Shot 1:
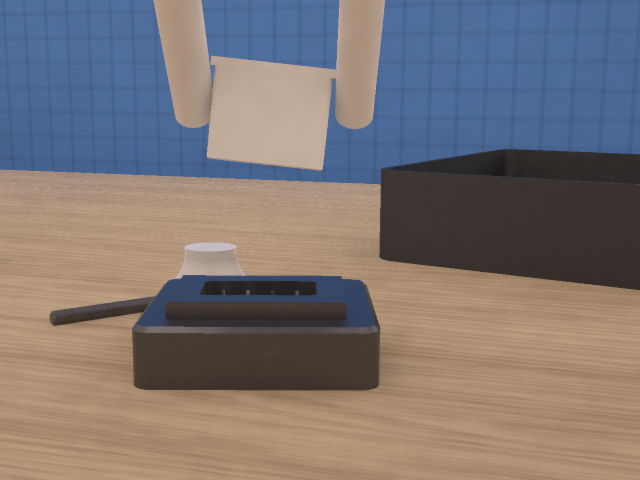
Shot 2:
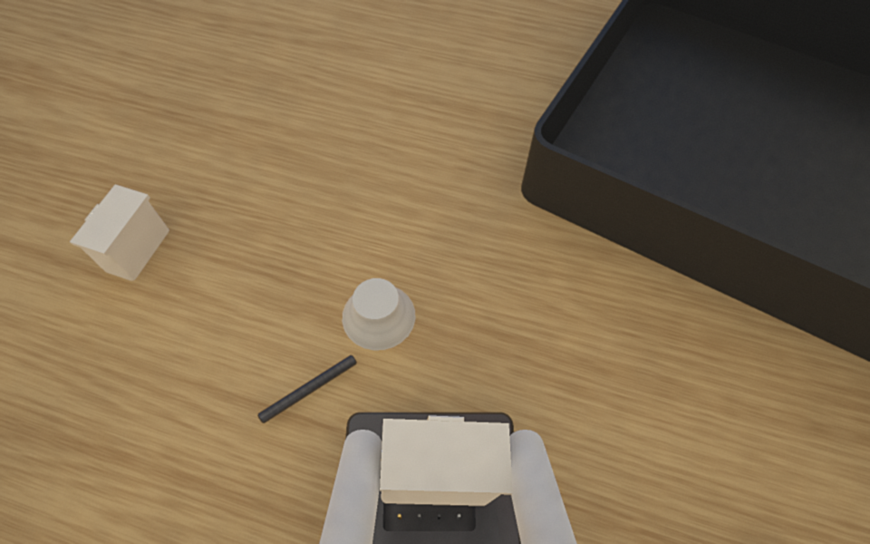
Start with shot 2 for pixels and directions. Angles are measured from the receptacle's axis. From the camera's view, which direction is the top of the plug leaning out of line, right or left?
Right
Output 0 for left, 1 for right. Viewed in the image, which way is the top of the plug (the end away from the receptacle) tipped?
1
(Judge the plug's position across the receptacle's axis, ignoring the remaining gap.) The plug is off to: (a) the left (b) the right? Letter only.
b
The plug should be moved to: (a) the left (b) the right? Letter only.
a
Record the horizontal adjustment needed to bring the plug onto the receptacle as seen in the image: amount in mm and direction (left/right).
1.6 mm left
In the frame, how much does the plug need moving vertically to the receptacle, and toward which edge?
3.5 mm, toward the bottom edge
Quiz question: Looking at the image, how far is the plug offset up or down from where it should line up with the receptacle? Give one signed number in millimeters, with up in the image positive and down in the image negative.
+3.5 mm
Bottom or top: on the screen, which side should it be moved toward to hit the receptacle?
bottom
